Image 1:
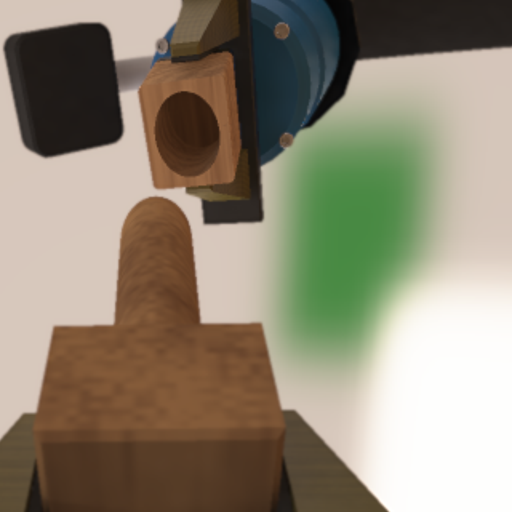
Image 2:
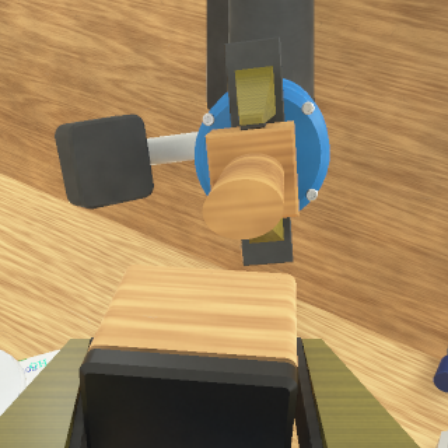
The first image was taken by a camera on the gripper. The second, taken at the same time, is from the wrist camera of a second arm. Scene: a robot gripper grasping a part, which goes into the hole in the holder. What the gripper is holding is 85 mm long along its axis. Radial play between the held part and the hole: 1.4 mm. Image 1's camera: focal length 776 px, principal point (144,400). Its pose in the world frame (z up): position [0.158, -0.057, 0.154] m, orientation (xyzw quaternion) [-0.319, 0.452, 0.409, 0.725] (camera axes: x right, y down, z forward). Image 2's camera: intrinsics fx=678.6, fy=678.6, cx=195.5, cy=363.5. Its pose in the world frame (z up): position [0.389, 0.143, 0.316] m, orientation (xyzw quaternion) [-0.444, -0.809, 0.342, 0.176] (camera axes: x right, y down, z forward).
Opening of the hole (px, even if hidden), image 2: (208,329)
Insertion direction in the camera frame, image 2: [-0.11, 0.54, -0.83]

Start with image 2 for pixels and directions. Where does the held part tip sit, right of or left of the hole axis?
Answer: Right

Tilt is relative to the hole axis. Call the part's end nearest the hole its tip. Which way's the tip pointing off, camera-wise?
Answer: Toward the camera.
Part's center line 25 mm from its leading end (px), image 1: (157,299)
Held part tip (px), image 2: (242,210)
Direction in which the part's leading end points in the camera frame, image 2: [-0.12, 0.40, -0.91]
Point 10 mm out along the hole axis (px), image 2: (213,303)
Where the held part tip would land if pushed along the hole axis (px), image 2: (222,335)
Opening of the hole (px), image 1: (187,135)

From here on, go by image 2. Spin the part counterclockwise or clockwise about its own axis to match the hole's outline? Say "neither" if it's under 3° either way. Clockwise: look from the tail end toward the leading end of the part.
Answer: Counterclockwise
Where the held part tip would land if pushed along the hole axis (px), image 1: (192,144)
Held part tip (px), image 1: (156,243)

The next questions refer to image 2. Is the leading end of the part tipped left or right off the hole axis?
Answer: Left

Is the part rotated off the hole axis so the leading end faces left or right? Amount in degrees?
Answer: 2° left
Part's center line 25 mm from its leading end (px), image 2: (247,193)

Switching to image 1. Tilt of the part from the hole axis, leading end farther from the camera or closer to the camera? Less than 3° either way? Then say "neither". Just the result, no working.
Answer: Farther

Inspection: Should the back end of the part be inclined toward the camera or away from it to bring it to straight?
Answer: The back end should be inclined 4° away from the camera.
